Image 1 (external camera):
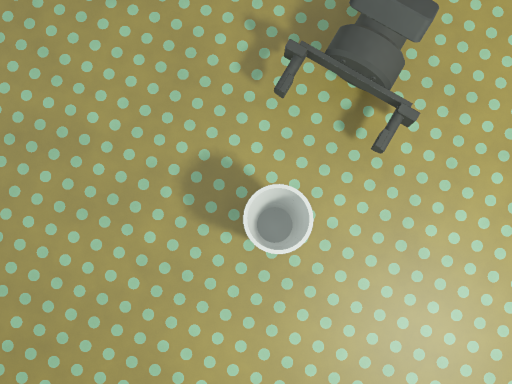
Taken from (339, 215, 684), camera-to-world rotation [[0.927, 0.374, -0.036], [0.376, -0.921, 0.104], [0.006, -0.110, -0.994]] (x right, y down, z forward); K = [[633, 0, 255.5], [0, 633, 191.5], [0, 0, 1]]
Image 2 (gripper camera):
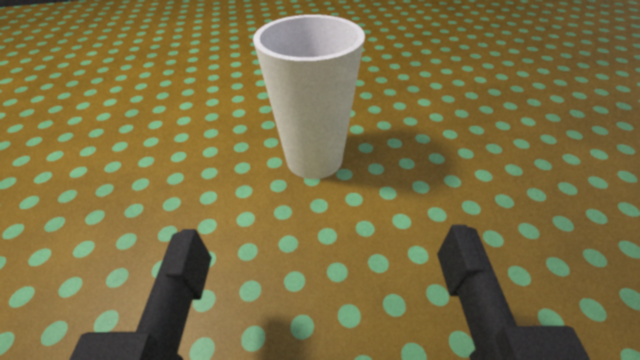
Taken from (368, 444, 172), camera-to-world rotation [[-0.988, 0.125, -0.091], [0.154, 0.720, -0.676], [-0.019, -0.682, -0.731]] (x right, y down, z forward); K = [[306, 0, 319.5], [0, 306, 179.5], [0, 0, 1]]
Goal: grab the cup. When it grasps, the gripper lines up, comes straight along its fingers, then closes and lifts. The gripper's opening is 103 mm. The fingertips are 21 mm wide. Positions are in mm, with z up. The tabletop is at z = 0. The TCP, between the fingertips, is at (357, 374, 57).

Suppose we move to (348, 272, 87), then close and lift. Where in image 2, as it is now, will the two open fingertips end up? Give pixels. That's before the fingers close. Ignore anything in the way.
(223, 66) and (398, 62)

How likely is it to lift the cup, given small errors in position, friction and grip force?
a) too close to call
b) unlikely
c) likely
c

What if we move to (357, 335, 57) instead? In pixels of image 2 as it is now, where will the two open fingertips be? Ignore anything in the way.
(212, 179) and (411, 175)

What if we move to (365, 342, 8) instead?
(221, 242) and (387, 240)

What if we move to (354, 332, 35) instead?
(229, 200) and (406, 197)

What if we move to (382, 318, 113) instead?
(119, 66) and (365, 61)

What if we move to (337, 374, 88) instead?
(236, 192) and (518, 187)

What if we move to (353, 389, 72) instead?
(199, 256) and (482, 251)
